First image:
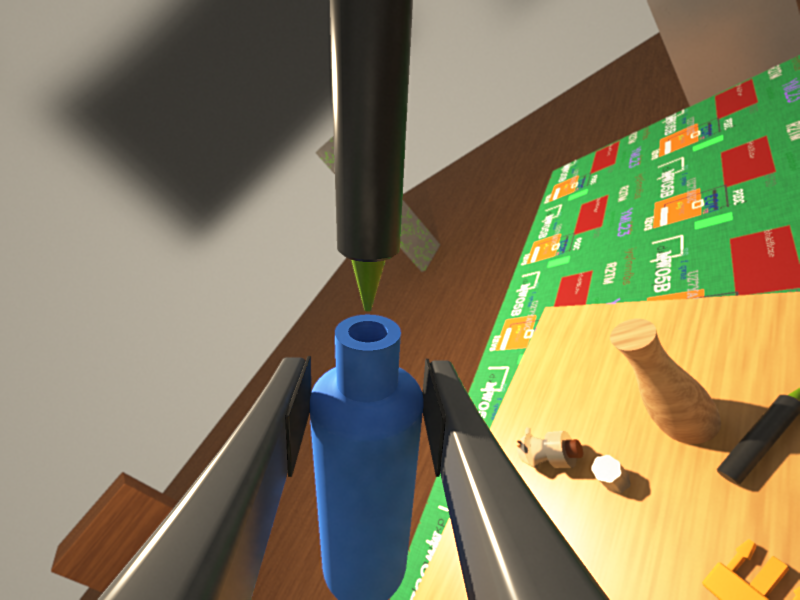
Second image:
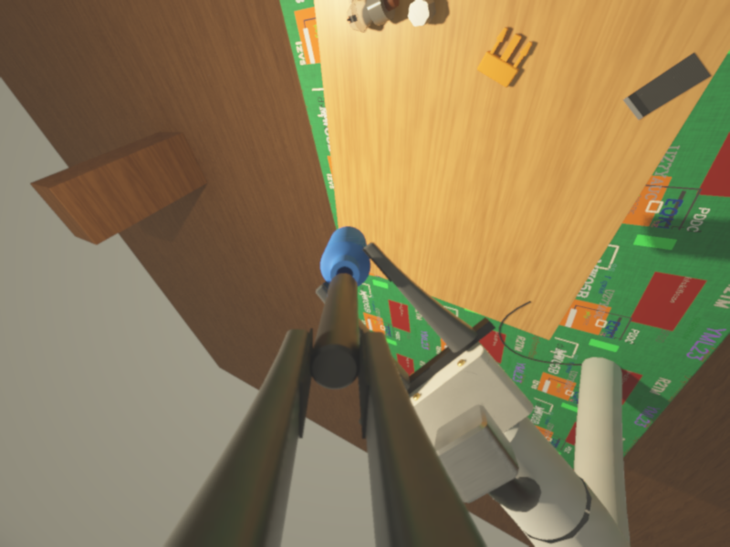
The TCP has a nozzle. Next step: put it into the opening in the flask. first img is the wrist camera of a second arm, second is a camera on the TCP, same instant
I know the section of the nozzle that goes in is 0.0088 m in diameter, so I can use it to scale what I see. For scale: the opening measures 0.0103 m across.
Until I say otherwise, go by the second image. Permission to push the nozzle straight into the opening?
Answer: Yes. It's lined up and straight, so guide it straight in.
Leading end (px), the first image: x=367, y=309
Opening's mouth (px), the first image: x=368, y=331
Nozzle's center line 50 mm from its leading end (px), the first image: x=370, y=78
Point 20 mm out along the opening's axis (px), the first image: x=368, y=258
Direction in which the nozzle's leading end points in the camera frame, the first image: [-0.04, 0.90, 0.44]
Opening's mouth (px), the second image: x=344, y=274
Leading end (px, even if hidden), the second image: x=344, y=278
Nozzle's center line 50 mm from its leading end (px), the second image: x=340, y=311
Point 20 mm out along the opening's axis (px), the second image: x=343, y=285
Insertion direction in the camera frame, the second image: [-0.01, -0.24, 0.97]
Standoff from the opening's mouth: 6 mm
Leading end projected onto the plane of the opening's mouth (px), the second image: x=344, y=275
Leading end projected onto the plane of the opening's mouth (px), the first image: x=367, y=331
